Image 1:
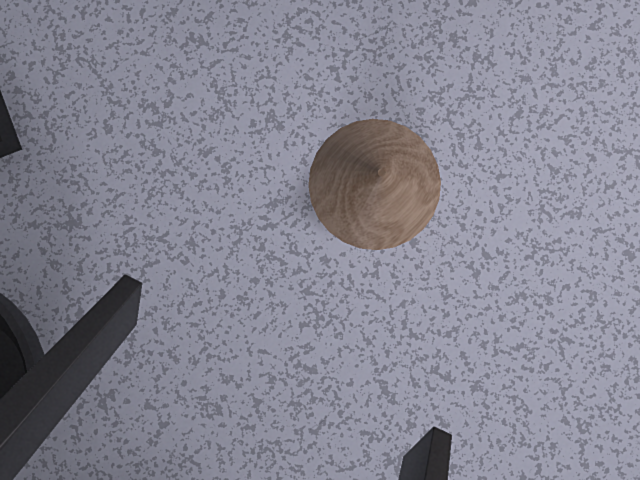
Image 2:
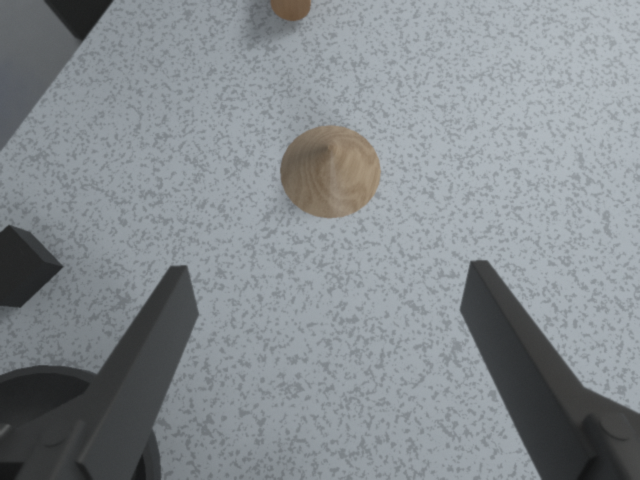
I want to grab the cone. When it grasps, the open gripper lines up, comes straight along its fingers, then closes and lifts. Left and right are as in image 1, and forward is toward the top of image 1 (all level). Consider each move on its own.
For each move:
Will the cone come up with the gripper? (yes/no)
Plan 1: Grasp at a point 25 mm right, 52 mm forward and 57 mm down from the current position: no
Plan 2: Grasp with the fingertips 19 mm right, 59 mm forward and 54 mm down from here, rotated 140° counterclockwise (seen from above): no
